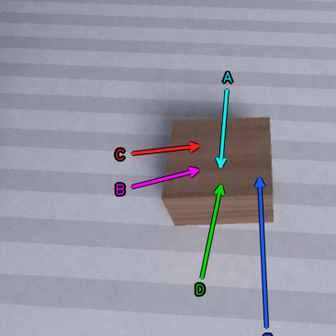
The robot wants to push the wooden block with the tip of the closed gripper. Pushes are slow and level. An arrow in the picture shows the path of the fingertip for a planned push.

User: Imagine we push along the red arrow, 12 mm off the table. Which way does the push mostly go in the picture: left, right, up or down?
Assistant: right

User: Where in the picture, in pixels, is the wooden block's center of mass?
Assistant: (223, 170)

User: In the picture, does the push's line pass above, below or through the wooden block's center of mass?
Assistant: Above it

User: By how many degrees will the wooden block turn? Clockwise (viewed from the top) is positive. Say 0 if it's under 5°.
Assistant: 27
